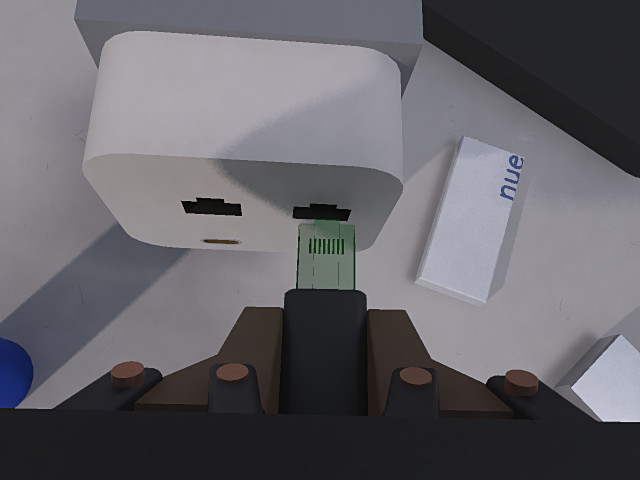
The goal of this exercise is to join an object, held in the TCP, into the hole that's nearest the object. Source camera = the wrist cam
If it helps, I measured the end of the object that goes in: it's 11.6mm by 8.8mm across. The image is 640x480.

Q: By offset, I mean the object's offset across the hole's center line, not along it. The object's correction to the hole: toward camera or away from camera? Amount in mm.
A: Away from camera, 1.7 mm.

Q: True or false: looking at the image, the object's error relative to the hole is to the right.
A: True

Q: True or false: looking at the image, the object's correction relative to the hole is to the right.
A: False

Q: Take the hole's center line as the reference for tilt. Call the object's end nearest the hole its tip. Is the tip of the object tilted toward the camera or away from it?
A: away

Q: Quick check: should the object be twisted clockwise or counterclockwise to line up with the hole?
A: clockwise

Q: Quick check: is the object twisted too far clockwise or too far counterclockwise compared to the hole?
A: counterclockwise

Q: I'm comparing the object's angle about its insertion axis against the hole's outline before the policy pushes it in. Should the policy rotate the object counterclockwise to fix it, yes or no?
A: No.
